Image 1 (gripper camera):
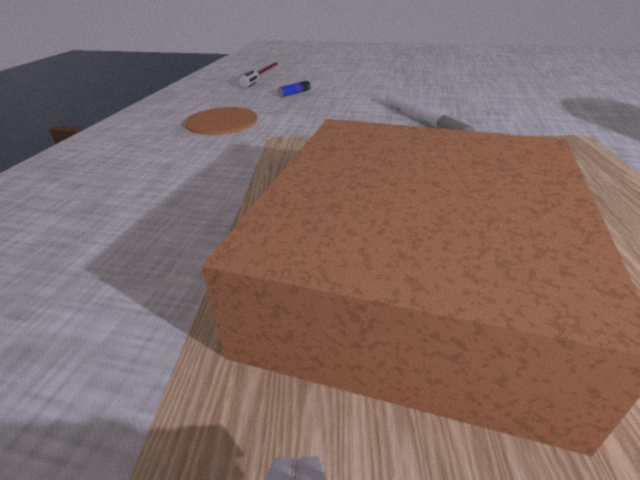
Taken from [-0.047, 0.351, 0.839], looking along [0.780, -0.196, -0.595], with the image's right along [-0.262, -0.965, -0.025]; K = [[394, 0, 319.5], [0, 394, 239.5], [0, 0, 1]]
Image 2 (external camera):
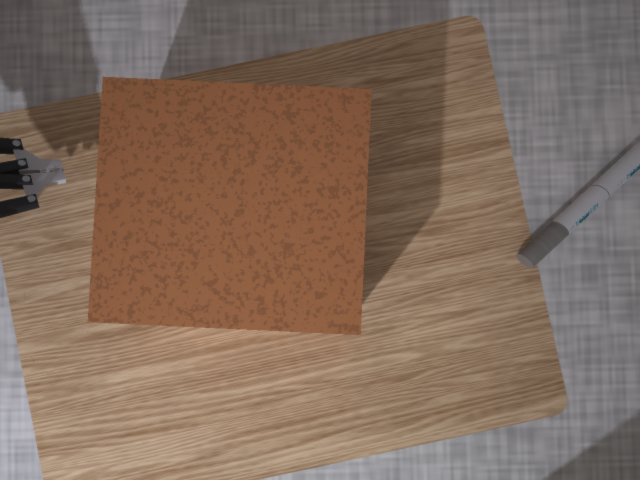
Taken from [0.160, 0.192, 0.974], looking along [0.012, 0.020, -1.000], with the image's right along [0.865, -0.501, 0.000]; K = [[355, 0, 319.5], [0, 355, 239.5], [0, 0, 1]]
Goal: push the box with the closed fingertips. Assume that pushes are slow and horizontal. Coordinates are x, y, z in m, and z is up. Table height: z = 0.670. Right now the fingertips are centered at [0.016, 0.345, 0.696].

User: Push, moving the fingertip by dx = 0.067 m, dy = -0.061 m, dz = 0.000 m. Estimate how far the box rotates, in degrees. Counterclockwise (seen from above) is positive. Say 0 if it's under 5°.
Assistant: 0
